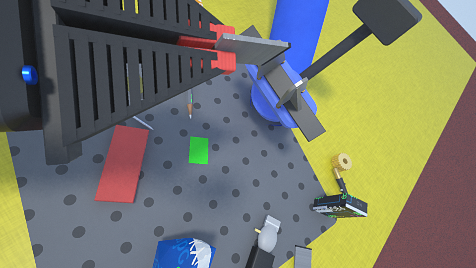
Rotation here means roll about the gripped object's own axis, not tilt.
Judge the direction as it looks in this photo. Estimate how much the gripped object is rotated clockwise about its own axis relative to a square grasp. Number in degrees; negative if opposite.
-5
